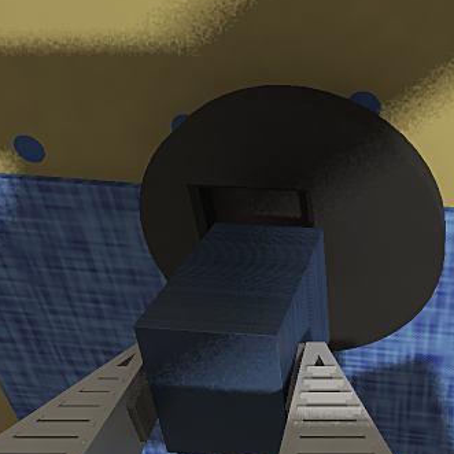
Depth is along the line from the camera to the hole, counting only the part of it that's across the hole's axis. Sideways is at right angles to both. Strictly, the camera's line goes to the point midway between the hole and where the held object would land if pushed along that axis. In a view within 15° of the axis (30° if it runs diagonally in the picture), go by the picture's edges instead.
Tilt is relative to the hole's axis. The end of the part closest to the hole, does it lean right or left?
It leans right.

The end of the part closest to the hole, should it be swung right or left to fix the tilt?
It should be swung left.

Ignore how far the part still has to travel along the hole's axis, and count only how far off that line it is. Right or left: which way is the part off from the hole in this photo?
It's off to the right.

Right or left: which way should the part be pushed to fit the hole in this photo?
It should be pushed to the left.

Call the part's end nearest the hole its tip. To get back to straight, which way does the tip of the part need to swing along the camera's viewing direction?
Toward the camera

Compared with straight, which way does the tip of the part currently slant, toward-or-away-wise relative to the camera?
Away from the camera

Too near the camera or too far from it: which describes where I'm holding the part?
Too far from it.
